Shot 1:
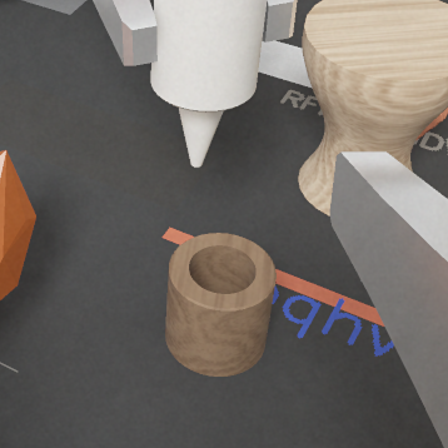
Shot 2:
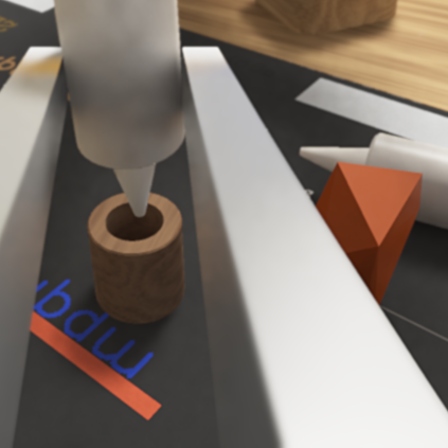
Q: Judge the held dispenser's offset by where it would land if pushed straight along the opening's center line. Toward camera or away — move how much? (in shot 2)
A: 16.4 mm away from the camera.

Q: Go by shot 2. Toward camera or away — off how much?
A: 16.4 mm toward the camera.

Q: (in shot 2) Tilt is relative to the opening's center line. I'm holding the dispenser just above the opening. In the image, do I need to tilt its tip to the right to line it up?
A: No

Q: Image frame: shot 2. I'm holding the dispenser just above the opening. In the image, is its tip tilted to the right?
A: Yes

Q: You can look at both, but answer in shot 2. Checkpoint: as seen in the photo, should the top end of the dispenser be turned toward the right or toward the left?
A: right

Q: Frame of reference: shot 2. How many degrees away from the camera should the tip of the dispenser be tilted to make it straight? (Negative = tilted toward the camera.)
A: -2.8°

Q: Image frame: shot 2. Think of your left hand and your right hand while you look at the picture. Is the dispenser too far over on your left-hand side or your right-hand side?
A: It's too far over on the right-hand side.

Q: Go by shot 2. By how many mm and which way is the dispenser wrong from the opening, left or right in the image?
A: 1.3 mm right
